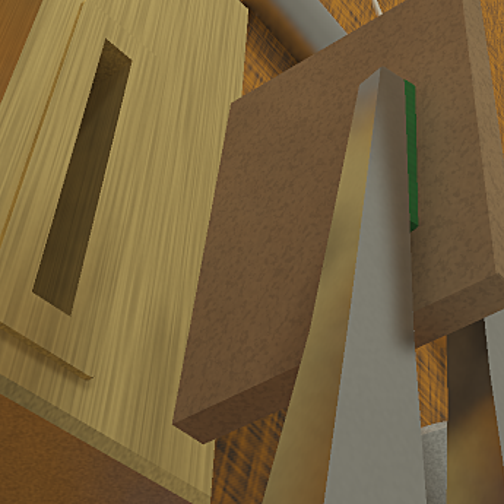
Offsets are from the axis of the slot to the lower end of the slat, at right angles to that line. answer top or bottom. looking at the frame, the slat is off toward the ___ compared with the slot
bottom
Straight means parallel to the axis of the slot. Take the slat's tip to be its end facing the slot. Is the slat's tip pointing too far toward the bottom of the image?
No
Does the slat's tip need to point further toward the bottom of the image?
Yes
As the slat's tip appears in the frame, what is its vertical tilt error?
Tip tilted up
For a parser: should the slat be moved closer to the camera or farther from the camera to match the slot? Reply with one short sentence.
It should be moved farther from the camera.
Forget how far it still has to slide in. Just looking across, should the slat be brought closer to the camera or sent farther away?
farther away
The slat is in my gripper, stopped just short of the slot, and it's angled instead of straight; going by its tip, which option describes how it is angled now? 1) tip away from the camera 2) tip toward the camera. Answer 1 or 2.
1
